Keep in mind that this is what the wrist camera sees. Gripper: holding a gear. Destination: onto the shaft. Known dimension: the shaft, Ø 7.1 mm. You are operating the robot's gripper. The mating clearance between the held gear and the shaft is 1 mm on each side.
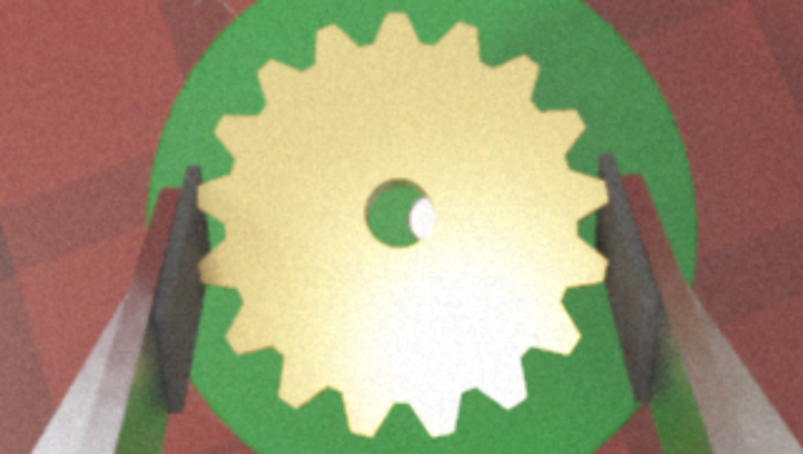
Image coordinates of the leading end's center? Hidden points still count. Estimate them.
[401, 221]
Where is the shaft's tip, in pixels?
[431, 219]
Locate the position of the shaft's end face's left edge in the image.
[411, 219]
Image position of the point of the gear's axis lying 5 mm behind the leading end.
[400, 217]
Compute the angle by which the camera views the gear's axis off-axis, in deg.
6
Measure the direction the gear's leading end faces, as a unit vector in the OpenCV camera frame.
[0.07, 0.34, 0.94]
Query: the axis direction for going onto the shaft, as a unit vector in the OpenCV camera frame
[0.04, 0.24, 0.97]
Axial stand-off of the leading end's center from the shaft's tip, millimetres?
Unclear from nearly end-on: roughly 2 to 21 mm. A look from the side would help.
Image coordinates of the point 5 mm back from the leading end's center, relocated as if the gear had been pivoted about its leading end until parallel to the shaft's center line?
[401, 221]
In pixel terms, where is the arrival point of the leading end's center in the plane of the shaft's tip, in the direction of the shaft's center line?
[401, 221]
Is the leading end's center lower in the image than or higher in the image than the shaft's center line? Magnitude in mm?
0.2 mm lower
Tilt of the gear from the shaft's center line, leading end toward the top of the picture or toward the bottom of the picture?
Down
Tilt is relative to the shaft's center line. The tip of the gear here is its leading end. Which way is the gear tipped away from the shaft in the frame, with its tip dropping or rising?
dropping
